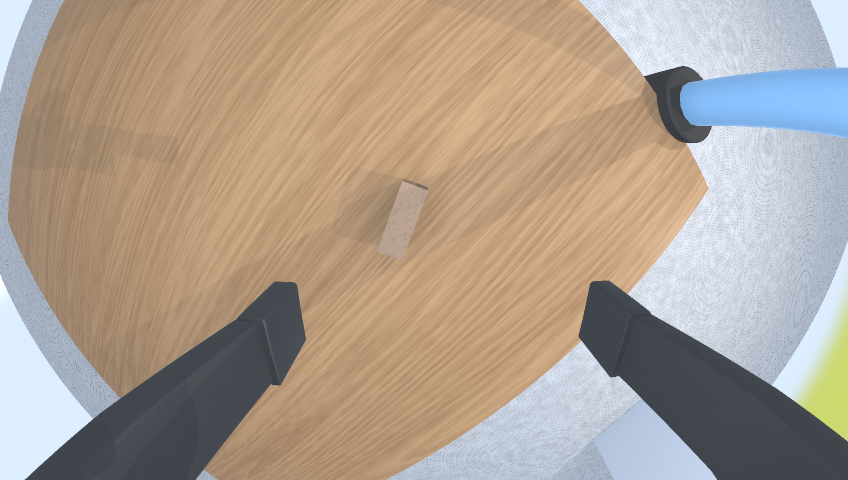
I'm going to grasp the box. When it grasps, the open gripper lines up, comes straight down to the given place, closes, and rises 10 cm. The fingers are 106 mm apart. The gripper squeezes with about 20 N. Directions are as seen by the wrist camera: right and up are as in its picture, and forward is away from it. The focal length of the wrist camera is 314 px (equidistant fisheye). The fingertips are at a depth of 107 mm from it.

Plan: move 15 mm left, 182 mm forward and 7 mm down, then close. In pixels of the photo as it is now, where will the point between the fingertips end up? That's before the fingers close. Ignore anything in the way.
(416, 276)

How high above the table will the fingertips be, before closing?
14 mm

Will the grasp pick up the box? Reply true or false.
false

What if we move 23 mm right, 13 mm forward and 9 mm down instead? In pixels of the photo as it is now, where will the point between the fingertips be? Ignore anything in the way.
(501, 329)

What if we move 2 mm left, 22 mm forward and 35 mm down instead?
(437, 380)

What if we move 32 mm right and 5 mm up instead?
(535, 302)

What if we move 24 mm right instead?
(515, 315)
